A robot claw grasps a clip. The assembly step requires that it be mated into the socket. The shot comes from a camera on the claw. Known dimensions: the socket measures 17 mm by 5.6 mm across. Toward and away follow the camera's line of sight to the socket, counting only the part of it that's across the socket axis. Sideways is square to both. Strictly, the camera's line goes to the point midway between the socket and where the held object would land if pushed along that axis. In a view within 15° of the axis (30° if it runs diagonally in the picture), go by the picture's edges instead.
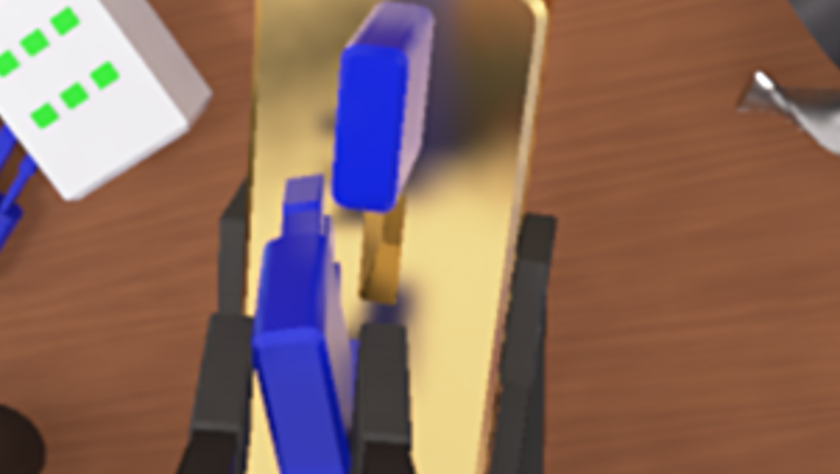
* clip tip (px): (314, 225)
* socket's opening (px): (381, 248)
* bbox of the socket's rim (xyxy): [356, 188, 407, 305]
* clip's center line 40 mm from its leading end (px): (303, 397)
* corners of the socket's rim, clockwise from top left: (366, 188), (407, 193), (396, 305), (356, 299)
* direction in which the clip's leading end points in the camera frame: [0.06, -0.50, 0.87]
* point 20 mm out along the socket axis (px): (355, 309)
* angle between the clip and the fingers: 0°
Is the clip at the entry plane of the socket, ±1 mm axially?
no
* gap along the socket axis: 9.3 mm
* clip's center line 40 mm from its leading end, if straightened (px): (236, 365)
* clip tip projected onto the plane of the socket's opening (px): (328, 200)
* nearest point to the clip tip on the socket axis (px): (370, 275)
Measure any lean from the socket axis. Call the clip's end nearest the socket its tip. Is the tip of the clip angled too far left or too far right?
Too far left
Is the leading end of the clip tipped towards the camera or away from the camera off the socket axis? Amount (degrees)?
towards, 1°
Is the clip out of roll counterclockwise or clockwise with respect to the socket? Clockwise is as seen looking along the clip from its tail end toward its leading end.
counterclockwise
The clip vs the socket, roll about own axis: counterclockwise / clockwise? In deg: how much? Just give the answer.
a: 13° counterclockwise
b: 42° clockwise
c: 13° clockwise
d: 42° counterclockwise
a
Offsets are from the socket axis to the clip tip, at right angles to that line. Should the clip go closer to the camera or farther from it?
Farther
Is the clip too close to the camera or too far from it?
Too close
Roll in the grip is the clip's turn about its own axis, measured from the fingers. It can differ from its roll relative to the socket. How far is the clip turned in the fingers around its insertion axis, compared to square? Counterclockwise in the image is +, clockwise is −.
13°
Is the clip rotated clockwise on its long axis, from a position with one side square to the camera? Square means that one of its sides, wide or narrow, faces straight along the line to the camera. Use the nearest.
no
